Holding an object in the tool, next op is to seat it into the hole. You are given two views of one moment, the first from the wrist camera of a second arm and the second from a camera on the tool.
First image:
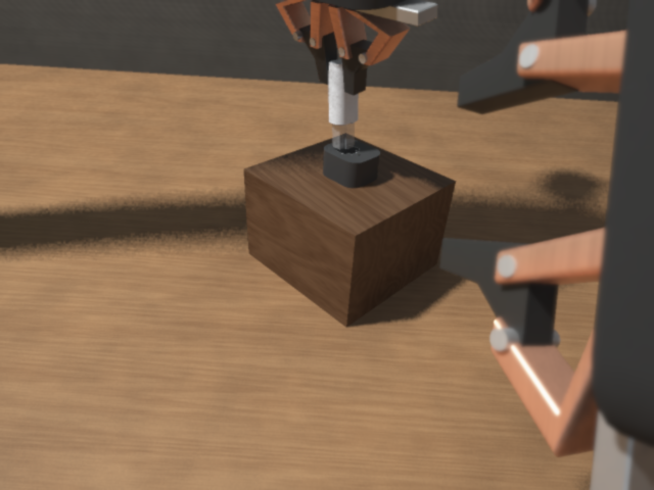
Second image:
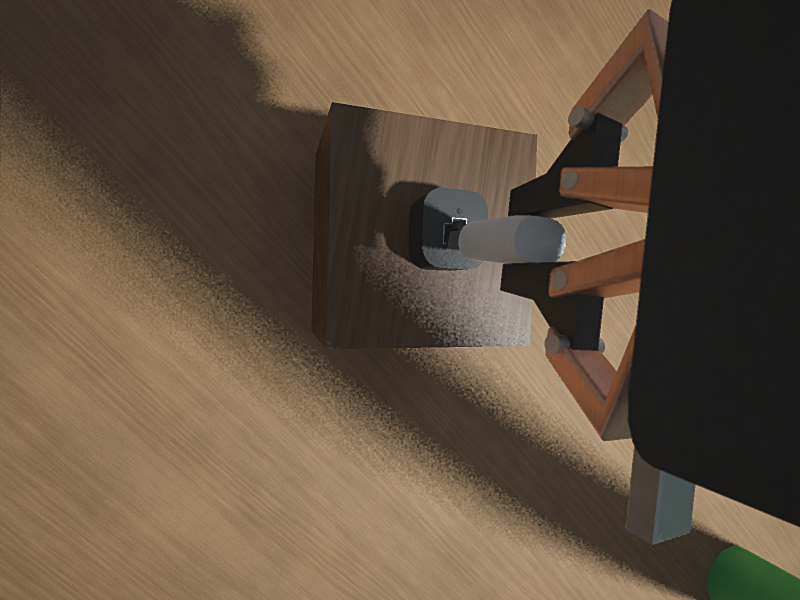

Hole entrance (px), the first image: [347, 149]
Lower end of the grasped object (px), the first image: [343, 146]
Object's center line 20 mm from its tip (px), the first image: [343, 112]
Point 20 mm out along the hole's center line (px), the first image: [350, 117]
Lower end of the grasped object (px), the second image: [462, 242]
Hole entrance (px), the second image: [459, 234]
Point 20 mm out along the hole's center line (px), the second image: [485, 227]
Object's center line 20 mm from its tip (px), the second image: [488, 241]
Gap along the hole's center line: 1.5 mm
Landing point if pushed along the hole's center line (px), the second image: [460, 242]
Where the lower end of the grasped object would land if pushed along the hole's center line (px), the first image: [343, 148]
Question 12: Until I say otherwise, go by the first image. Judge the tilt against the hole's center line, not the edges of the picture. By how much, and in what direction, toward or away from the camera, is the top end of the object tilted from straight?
3.6° away from the camera
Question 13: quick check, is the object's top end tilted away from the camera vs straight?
yes
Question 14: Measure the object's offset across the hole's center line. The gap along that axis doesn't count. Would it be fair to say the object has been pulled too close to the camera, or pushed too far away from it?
pushed
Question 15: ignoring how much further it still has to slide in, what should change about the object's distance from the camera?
make it closer
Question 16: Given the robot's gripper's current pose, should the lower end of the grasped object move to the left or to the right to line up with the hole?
Right
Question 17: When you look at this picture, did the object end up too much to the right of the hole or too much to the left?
left
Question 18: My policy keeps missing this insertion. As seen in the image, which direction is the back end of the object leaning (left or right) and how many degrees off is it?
Left, 3.7 degrees
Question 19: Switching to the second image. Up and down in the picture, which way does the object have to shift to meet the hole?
Up
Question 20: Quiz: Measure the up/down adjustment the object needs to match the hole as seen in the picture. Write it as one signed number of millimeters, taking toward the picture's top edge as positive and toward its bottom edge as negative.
+3.2 mm
